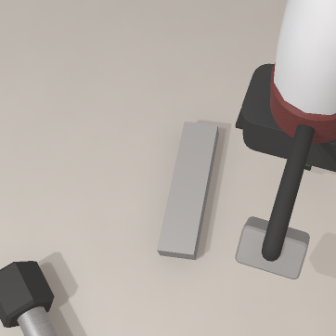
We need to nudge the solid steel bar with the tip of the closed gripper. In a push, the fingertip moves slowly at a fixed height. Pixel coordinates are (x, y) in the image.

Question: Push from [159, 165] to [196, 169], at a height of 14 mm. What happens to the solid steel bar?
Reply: It slides, and turns clockwise by about 25° (seen from above).
